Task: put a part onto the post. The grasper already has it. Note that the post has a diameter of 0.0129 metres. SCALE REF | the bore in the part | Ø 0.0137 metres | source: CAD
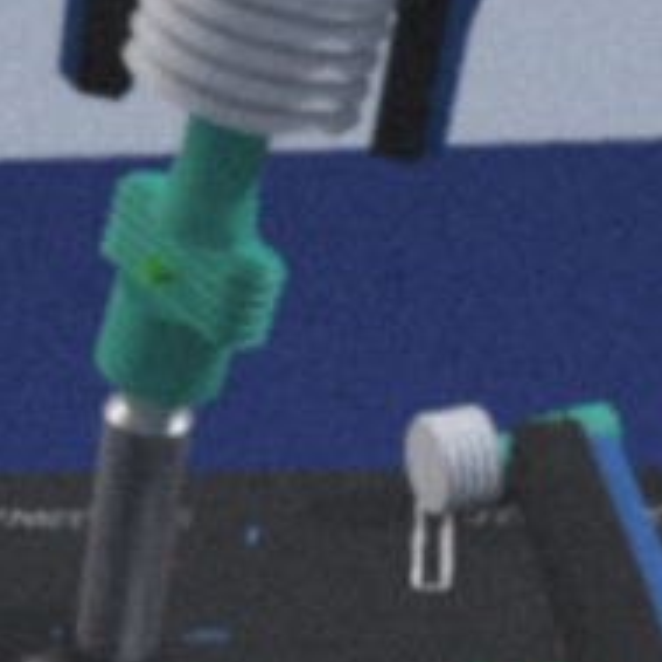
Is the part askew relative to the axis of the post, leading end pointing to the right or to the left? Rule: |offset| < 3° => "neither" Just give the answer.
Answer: left

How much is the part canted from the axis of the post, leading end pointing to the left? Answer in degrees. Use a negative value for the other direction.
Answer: 7

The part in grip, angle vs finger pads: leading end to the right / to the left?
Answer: left

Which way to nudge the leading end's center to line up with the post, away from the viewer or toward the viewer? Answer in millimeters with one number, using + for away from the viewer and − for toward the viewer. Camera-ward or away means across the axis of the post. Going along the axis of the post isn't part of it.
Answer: 0

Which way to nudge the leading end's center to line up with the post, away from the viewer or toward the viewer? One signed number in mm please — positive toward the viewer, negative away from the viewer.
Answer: 0

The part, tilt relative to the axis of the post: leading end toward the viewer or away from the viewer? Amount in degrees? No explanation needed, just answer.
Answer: away, 1°
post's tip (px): (150, 400)
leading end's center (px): (157, 371)
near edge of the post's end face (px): (148, 416)
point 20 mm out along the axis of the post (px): (167, 282)
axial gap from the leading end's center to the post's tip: 5 mm
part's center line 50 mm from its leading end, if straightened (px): (203, 50)
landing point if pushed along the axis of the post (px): (153, 401)
